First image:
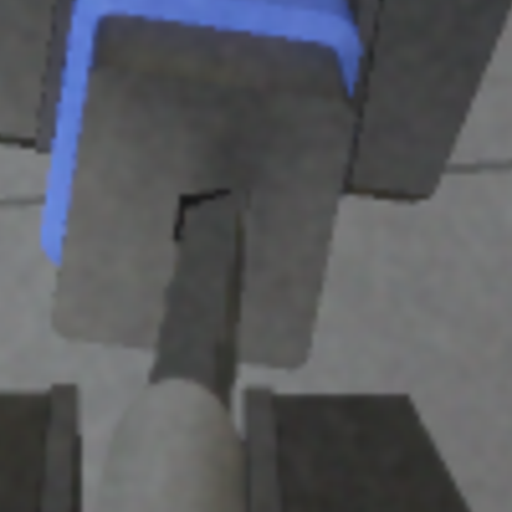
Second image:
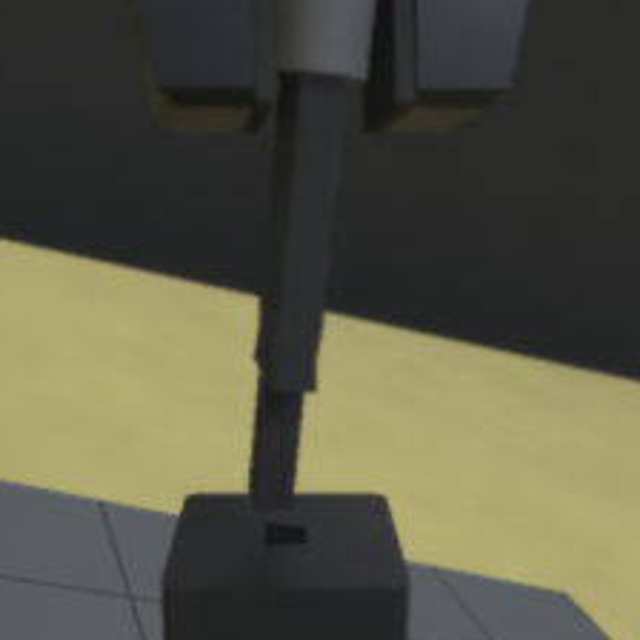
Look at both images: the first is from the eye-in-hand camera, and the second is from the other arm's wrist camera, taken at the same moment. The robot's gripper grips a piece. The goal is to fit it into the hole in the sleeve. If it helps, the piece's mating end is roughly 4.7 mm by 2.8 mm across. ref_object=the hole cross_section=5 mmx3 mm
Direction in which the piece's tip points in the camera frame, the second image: [-0.10, 0.97, 0.23]
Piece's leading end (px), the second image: (270, 501)
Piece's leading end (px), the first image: (223, 224)
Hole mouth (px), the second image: (285, 534)
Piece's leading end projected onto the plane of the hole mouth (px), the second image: (270, 542)

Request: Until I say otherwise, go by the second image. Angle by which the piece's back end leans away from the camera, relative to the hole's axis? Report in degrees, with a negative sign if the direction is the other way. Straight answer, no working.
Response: 0
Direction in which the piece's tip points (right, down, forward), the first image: [0.10, -0.25, 0.96]
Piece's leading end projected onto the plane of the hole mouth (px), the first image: (222, 202)
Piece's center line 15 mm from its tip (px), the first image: (202, 345)
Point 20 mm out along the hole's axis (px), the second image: (285, 261)
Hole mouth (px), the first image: (200, 222)
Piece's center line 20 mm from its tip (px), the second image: (298, 218)
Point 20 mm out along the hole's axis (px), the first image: (205, 390)

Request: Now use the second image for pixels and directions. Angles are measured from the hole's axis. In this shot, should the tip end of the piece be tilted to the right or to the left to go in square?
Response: It should be tilted to the right.
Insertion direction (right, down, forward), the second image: [0.00, 0.97, 0.23]
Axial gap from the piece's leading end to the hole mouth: 3.1 mm

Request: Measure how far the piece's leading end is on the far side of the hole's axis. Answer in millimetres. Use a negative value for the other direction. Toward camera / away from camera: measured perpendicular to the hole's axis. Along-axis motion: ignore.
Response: -1.5

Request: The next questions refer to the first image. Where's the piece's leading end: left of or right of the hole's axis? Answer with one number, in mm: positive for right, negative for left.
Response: 1.4

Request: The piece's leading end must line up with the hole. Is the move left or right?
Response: Left
